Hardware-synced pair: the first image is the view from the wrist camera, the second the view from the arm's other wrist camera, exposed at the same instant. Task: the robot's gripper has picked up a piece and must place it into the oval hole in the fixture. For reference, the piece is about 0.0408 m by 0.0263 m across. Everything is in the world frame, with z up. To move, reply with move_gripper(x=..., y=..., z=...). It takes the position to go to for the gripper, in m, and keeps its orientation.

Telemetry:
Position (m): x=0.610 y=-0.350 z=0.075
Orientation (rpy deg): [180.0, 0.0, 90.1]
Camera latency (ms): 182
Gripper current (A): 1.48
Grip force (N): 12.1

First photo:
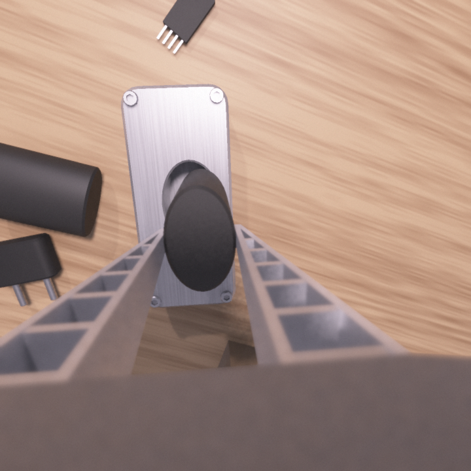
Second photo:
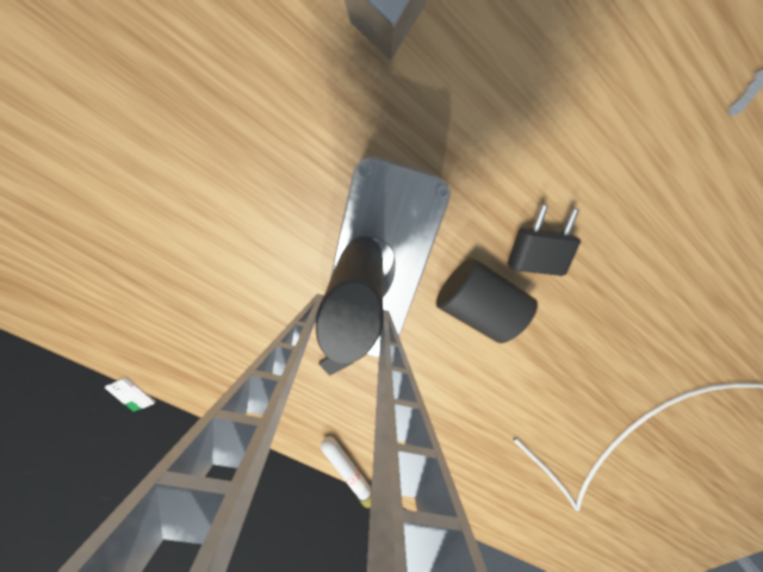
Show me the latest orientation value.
[180.0, 0.0, 90.1]
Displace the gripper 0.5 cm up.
move_gripper(x=0.610, y=-0.350, z=0.080)
